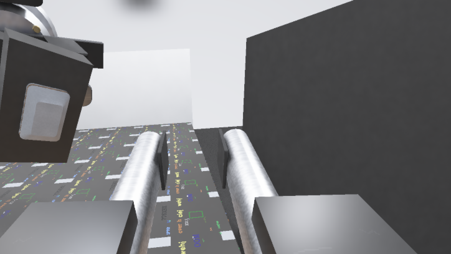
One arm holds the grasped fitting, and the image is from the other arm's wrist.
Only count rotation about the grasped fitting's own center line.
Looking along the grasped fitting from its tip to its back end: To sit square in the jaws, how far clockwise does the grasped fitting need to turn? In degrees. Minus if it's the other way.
-16
